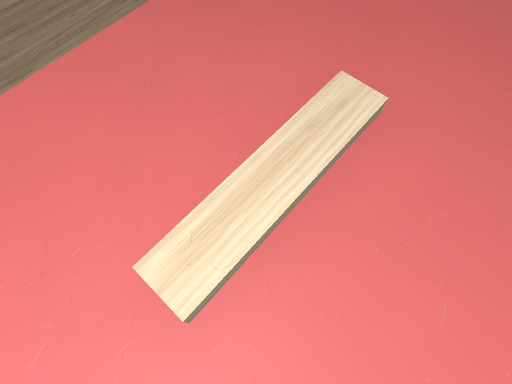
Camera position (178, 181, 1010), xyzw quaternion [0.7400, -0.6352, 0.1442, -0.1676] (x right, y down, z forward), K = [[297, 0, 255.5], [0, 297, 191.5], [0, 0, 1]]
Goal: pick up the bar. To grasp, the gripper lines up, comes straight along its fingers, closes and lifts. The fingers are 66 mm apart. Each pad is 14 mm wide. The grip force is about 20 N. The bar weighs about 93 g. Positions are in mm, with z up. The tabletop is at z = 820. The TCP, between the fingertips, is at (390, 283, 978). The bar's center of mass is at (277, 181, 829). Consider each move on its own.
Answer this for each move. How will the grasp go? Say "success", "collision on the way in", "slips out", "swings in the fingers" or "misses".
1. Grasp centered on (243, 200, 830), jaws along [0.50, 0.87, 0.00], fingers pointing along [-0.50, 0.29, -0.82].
success
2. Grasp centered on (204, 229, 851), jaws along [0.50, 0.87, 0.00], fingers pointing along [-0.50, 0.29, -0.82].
misses
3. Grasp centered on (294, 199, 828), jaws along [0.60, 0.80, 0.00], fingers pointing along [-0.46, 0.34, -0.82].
collision on the way in
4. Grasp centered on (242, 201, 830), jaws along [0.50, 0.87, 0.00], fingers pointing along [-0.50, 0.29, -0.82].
success
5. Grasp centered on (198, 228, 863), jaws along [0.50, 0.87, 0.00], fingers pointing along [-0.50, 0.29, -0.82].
misses
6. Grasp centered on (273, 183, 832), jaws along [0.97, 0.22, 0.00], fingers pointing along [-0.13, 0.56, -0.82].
collision on the way in
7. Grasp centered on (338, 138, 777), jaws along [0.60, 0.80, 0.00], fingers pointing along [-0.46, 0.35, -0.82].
collision on the way in
